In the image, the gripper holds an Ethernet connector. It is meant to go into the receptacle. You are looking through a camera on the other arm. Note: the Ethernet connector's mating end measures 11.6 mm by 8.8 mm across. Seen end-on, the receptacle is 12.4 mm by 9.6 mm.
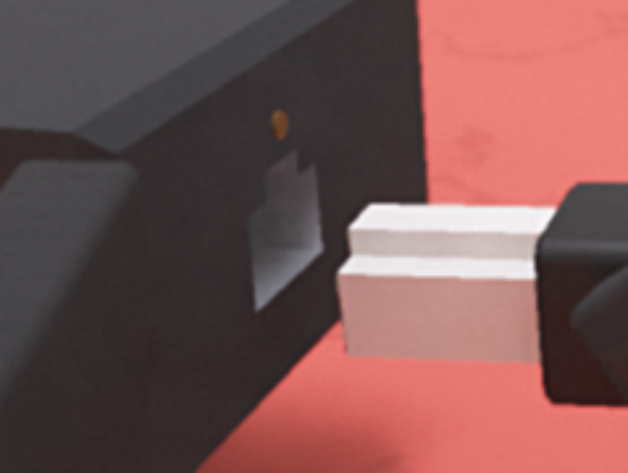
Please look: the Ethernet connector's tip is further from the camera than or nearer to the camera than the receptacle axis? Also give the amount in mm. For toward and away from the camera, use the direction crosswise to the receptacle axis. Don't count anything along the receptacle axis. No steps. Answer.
Further, 1.4 mm

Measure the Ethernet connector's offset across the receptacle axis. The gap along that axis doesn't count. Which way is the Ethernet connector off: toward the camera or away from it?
Away from the camera, 1.4 mm.

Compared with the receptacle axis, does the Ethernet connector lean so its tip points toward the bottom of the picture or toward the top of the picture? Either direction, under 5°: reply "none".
none

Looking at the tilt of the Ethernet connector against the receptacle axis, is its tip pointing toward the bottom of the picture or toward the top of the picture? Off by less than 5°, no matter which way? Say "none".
none
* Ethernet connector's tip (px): (364, 284)
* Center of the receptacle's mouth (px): (286, 235)
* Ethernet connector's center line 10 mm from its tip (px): (492, 288)
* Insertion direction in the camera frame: [-0.96, -0.09, 0.25]
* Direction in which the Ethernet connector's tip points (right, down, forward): [-0.98, -0.03, 0.21]
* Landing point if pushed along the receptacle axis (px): (290, 278)
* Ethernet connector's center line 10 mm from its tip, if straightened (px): (490, 296)
